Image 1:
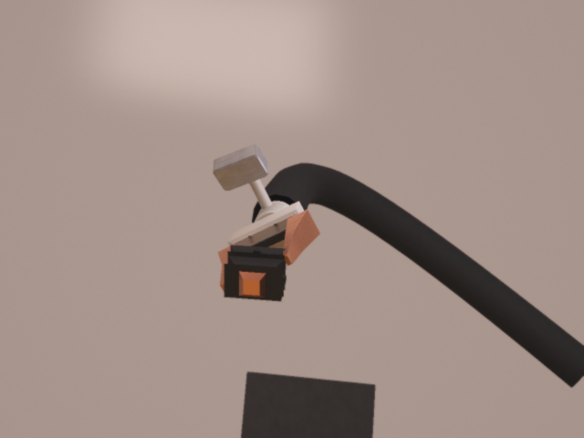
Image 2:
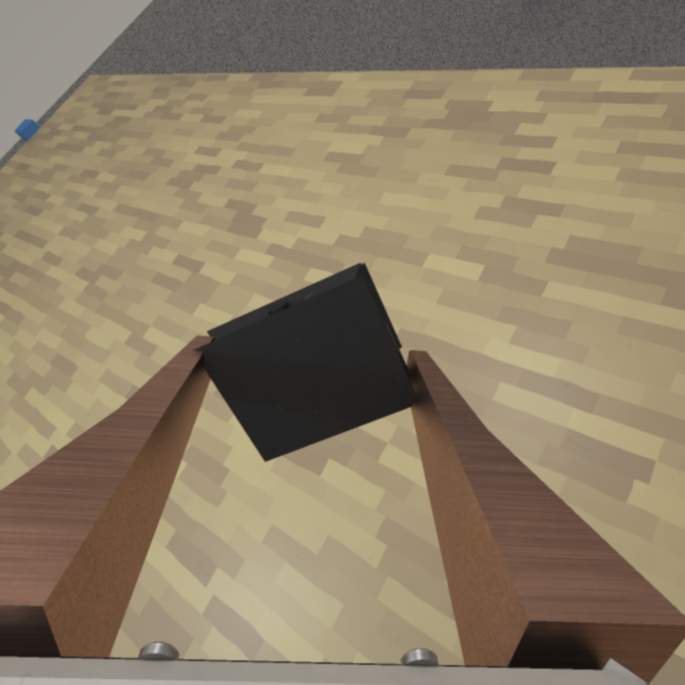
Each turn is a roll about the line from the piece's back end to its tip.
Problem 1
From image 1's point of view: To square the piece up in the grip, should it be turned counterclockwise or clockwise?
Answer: counterclockwise
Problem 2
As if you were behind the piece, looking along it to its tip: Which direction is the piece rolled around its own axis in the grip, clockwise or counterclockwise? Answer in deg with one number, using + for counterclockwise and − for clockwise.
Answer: 29.8
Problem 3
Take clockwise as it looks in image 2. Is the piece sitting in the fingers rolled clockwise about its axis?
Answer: no
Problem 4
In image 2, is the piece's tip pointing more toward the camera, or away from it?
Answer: away
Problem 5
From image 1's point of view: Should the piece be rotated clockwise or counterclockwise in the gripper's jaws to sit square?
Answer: counterclockwise
